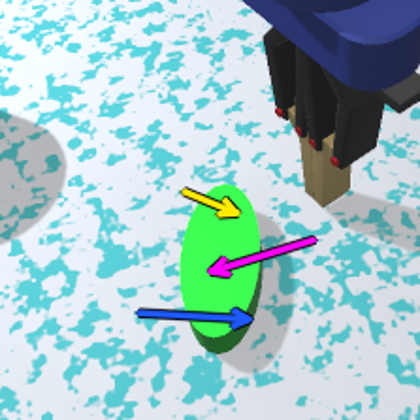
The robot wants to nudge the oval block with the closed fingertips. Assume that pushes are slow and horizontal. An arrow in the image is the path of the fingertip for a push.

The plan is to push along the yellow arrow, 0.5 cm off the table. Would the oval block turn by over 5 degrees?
Yes.
